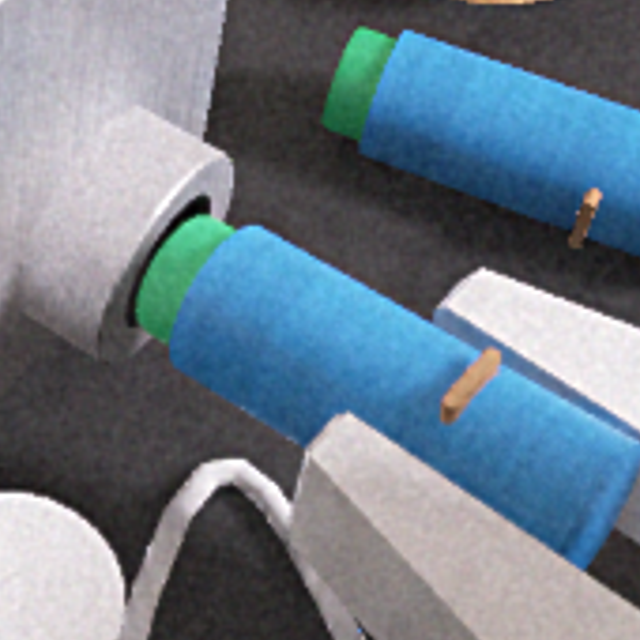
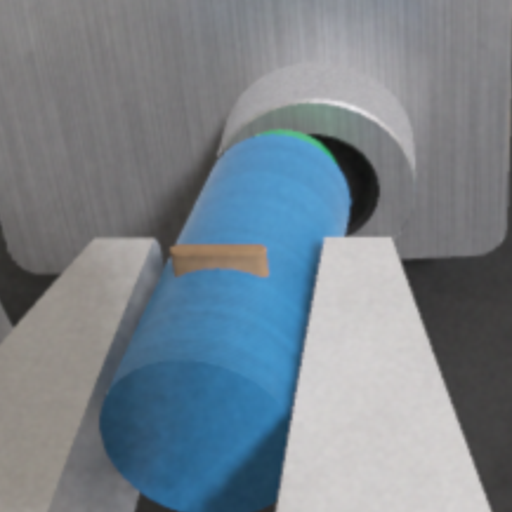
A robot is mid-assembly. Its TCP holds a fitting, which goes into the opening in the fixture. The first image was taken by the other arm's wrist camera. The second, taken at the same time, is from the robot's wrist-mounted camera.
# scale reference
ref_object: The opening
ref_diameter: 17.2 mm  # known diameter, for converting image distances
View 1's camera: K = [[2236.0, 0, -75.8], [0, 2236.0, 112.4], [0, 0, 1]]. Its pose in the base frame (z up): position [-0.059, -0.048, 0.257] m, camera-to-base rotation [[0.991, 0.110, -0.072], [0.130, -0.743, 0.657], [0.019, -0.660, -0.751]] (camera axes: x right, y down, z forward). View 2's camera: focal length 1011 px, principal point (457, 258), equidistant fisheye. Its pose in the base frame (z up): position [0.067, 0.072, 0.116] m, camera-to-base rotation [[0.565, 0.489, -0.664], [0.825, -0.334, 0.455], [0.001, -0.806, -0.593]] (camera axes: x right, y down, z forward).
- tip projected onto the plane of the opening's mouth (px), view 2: (286, 168)
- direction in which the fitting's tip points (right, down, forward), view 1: [-0.74, -0.44, 0.51]
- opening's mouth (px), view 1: (168, 261)

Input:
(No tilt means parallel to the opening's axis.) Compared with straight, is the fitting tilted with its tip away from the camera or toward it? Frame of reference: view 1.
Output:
It's tilted with its tip away from the camera.

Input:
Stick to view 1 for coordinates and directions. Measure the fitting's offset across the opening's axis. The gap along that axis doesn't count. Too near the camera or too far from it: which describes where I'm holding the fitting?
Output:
Too near the camera.
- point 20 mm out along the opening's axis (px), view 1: (307, 343)
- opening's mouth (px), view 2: (314, 190)
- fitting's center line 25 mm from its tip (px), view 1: (348, 375)
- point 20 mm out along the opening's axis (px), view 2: (307, 273)
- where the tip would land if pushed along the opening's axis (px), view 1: (155, 260)
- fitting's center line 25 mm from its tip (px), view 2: (254, 270)
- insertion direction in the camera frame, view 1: [-0.79, -0.47, 0.39]
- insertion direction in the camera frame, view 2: [-0.07, -0.59, 0.80]

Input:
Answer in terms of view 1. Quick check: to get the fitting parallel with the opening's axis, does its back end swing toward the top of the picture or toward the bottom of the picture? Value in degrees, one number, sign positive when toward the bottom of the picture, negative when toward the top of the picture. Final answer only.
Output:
0
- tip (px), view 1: (175, 272)
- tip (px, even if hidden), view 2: (285, 179)
